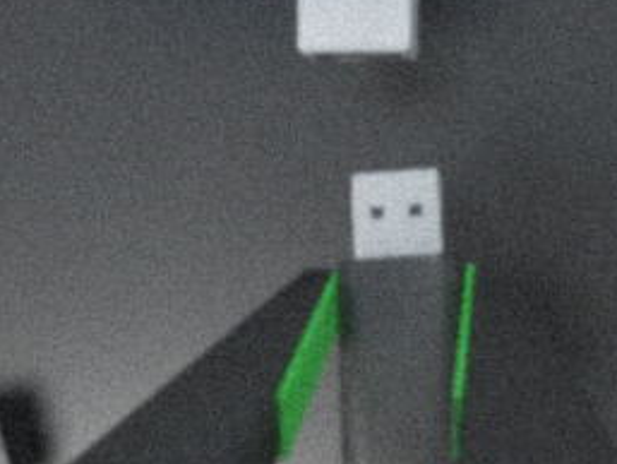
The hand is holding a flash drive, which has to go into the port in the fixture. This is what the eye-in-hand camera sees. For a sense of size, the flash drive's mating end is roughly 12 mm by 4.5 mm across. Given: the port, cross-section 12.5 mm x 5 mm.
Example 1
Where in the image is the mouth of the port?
(359, 55)
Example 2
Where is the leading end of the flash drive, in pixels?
(396, 173)
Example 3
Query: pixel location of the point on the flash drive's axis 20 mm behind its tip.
(402, 317)
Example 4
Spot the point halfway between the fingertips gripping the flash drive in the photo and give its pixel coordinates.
(405, 290)
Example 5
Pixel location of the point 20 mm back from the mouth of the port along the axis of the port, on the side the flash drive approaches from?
(357, 195)
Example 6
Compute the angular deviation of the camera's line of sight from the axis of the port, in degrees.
79
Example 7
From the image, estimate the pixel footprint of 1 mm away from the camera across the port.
1.3
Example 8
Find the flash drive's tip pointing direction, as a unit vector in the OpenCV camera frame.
[-0.07, -0.97, 0.22]
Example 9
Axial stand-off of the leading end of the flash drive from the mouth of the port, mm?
16.9 mm
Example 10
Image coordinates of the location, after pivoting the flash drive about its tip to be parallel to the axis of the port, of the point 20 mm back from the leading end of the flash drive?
(395, 317)
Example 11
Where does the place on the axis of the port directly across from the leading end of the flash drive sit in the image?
(357, 173)
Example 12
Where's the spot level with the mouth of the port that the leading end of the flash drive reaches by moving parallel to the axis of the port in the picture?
(397, 55)
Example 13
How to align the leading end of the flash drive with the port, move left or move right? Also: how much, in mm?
5.5 mm left
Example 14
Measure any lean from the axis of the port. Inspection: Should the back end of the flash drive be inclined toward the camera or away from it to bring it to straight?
The back end should be inclined 5° away from the camera.
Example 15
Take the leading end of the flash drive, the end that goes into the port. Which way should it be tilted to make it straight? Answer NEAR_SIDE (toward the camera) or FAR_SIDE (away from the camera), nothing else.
NEAR_SIDE
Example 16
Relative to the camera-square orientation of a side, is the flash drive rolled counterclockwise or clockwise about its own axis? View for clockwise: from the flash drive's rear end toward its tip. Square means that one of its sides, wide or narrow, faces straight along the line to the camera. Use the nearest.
counterclockwise
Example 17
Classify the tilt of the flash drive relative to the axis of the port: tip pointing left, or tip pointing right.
left
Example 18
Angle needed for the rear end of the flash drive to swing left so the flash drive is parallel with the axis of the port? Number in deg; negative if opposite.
3
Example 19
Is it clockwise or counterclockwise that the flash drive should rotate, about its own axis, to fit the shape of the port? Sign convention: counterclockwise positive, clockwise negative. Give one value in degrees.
3
